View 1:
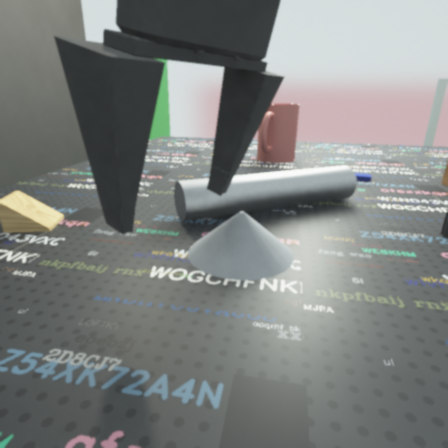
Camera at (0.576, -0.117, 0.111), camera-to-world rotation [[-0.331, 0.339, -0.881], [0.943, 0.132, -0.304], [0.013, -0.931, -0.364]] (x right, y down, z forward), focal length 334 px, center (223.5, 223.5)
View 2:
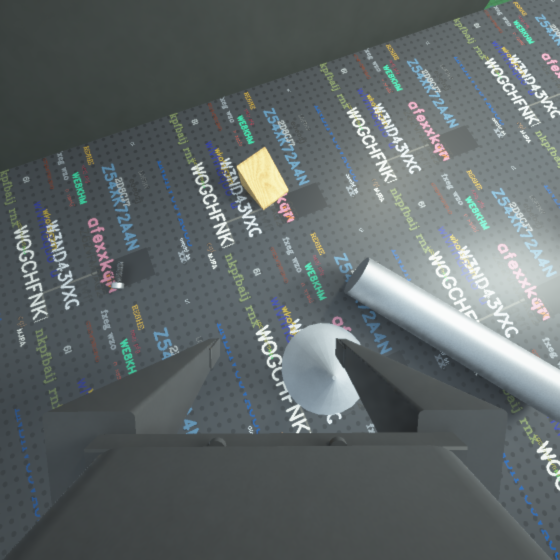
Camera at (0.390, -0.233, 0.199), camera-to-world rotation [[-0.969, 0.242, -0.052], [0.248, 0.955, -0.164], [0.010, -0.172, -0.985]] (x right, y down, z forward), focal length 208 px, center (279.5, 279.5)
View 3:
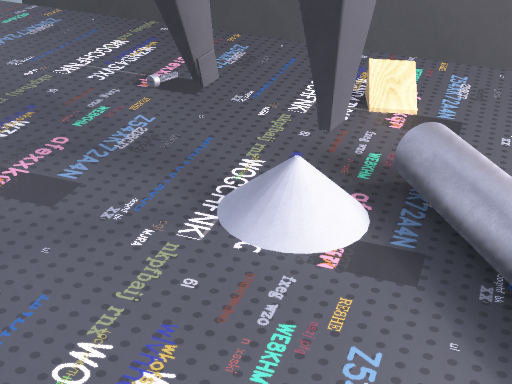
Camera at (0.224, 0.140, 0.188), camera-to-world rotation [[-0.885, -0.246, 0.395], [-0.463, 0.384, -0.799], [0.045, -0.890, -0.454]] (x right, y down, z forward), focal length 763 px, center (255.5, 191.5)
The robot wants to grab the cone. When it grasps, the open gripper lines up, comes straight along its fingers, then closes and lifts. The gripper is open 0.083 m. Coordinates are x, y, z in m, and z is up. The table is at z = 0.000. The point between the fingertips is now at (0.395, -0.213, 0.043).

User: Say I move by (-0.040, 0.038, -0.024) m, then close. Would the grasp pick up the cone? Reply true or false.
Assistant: false

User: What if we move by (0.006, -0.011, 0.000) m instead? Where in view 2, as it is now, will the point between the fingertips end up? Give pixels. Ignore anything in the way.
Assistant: (266, 332)

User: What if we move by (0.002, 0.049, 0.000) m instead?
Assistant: (292, 419)
